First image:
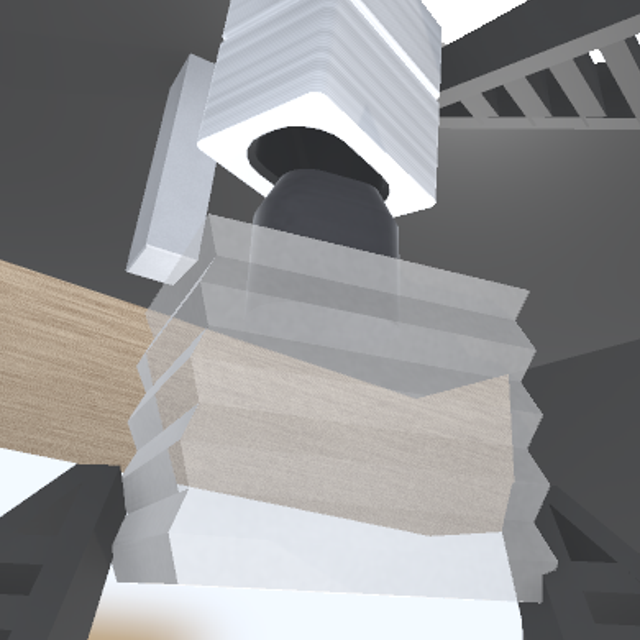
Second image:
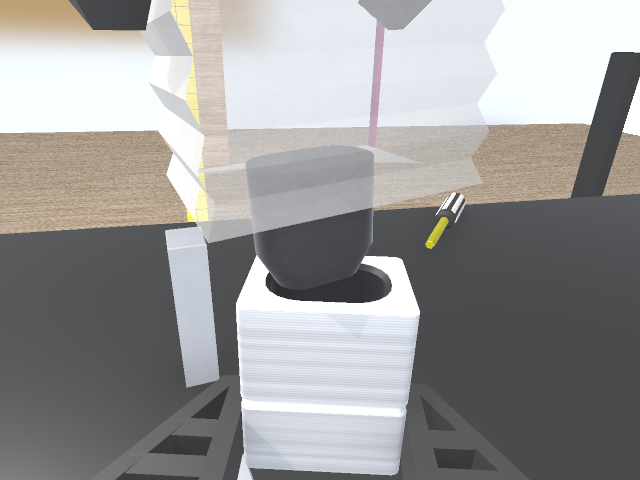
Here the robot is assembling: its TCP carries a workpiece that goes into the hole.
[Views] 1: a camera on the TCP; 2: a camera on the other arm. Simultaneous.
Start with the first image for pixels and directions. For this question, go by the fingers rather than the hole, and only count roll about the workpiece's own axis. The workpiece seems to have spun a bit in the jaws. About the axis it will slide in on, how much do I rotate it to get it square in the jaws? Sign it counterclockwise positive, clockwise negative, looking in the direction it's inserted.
23°
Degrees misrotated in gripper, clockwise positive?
+23°
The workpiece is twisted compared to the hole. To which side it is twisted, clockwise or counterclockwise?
Counterclockwise
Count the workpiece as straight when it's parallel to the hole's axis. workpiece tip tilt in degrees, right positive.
-4
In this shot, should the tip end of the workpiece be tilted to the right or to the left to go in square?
It should be tilted to the right.
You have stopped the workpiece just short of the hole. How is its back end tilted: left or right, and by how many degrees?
Right, 4°
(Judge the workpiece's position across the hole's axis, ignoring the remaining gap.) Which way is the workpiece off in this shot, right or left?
It's off to the right.
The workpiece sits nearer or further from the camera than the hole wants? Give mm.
Further, 2 mm.
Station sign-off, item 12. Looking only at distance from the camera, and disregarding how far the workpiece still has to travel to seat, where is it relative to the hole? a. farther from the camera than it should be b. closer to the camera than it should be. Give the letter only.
a
